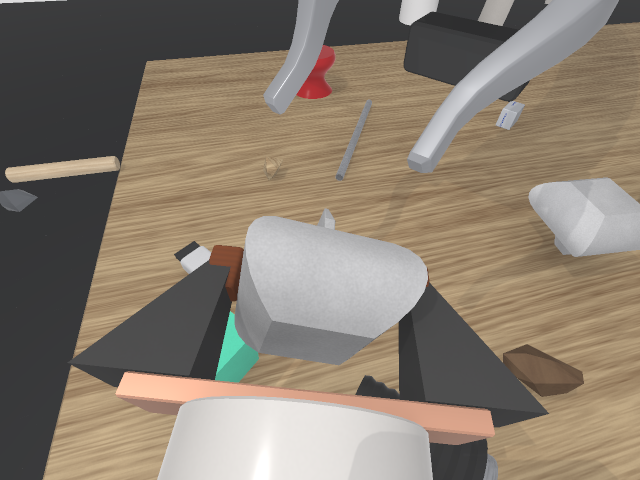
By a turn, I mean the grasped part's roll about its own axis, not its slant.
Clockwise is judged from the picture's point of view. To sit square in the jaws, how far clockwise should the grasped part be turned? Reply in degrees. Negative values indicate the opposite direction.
-12
